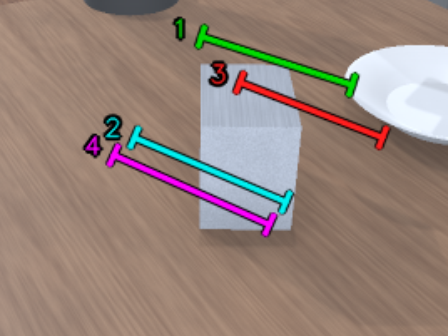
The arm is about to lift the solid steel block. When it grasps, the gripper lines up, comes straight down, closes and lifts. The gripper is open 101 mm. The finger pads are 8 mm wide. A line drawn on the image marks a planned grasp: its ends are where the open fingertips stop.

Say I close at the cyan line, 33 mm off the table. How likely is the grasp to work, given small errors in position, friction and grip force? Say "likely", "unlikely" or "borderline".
unlikely
